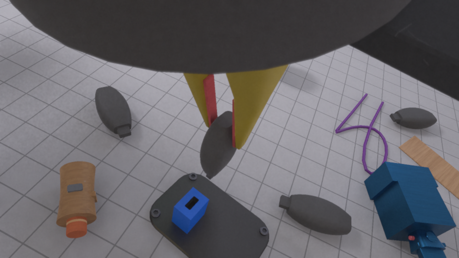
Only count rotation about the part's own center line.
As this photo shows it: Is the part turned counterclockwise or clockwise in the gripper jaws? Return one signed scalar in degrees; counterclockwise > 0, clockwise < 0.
0
